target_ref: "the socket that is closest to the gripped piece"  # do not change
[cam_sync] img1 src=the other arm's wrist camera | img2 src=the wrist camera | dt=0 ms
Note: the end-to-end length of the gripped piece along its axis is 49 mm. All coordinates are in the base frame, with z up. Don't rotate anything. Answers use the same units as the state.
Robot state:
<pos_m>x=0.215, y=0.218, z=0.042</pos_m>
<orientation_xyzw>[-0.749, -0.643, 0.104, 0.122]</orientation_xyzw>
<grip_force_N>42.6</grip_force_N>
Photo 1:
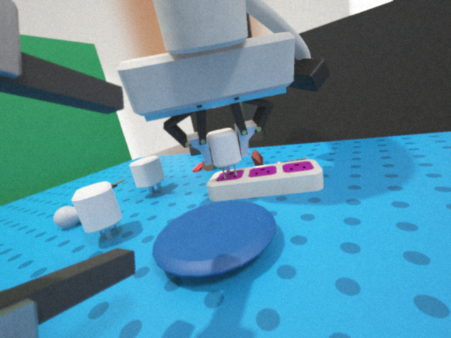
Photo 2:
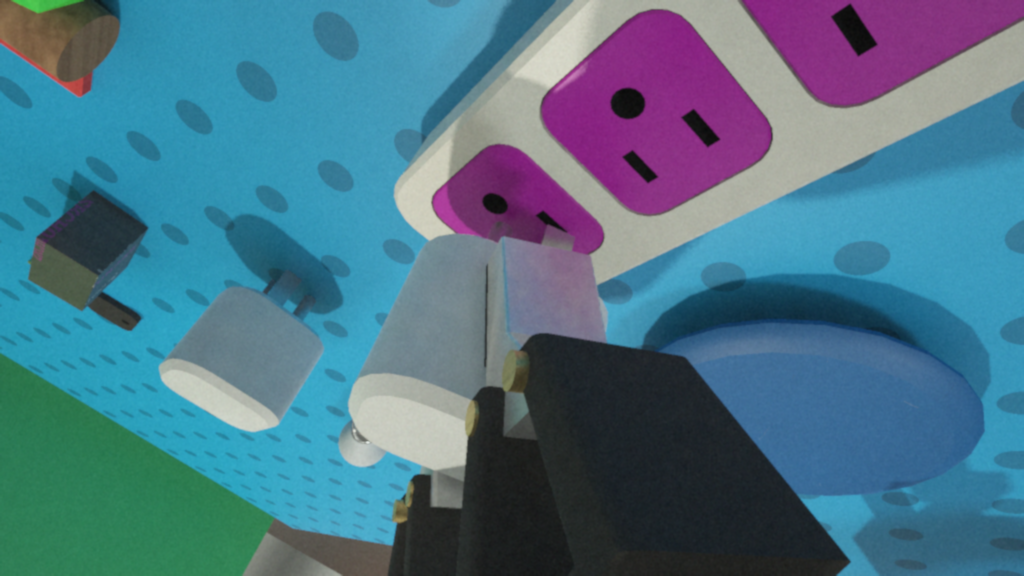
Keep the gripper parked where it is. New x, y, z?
x=0.215, y=0.218, z=0.042
